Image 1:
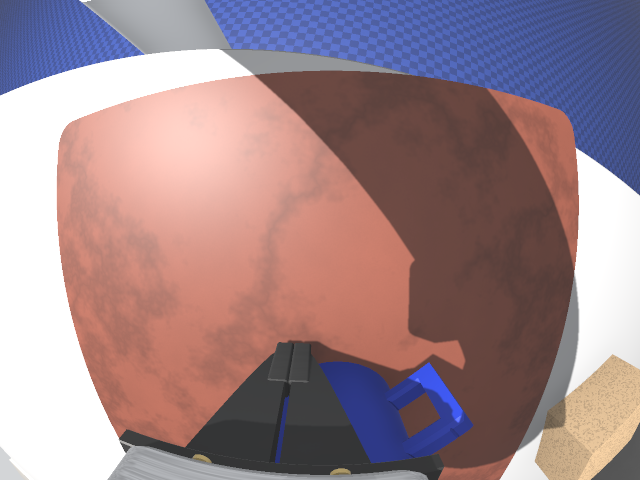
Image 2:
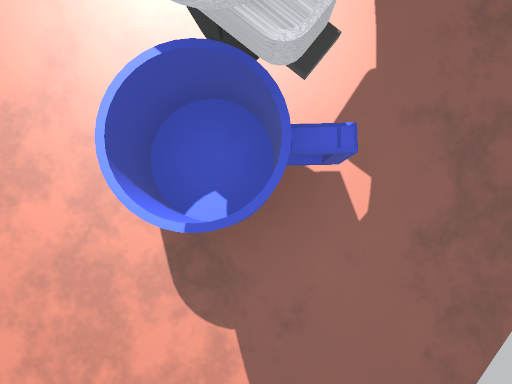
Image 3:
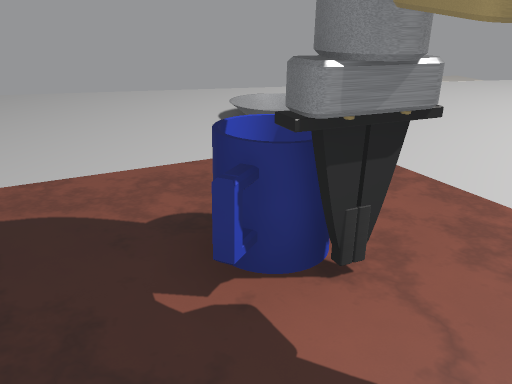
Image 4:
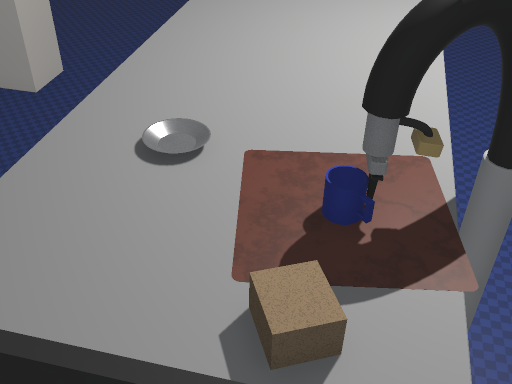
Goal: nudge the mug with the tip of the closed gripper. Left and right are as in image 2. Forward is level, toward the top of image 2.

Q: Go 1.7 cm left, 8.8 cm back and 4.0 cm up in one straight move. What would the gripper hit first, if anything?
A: The mug
